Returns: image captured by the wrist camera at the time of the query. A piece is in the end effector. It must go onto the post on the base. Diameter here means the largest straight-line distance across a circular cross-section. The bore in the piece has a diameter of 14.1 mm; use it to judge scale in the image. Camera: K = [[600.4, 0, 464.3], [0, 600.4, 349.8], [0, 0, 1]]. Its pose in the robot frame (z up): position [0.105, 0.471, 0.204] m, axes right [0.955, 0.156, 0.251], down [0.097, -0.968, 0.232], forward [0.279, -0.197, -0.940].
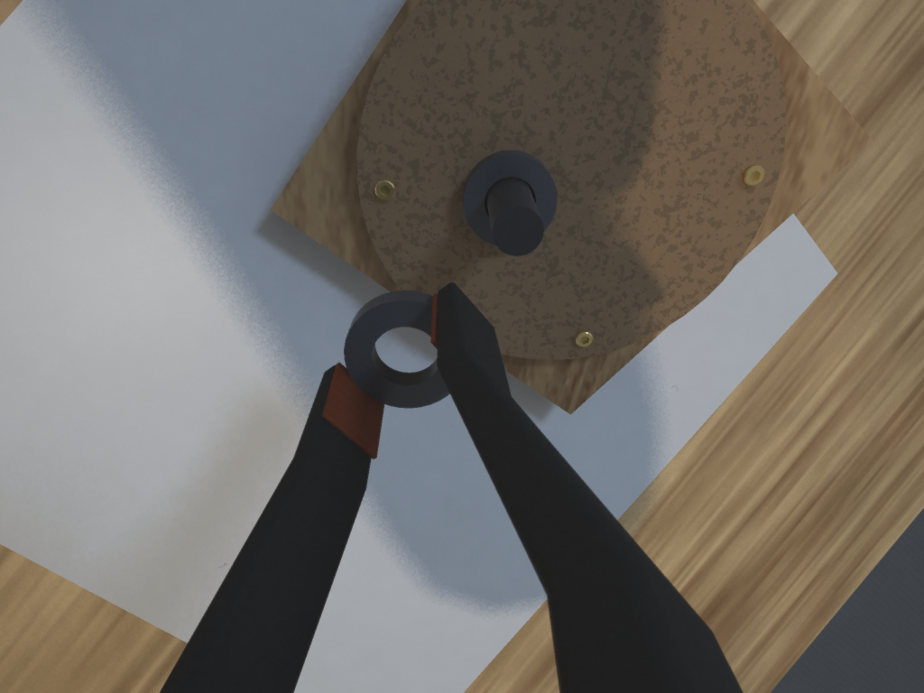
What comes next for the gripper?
Tilt the piece's back end 2.2° farther from the camera, pivoting on its leading end. Shift the piece 26.3 mm right and 14.3 mm closer to the camera. Then slide it straight on.

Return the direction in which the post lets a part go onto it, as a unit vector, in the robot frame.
[0.17, 0.33, -0.93]

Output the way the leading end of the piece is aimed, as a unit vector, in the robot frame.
[0.18, 0.30, -0.94]

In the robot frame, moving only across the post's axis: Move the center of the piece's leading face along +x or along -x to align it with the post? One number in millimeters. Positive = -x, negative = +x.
-21.1

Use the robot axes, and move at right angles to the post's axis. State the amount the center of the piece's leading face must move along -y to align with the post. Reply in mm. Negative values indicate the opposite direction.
-18.5

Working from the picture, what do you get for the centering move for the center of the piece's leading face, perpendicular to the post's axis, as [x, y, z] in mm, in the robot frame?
[21.1, 18.5, 10.5]
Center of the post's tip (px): (518, 231)
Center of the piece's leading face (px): (407, 344)
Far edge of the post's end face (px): (518, 256)
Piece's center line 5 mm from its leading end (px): (406, 356)
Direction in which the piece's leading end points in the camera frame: [-0.02, -0.49, 0.87]
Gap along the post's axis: 26.7 mm
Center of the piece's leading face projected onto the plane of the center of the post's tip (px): (414, 290)
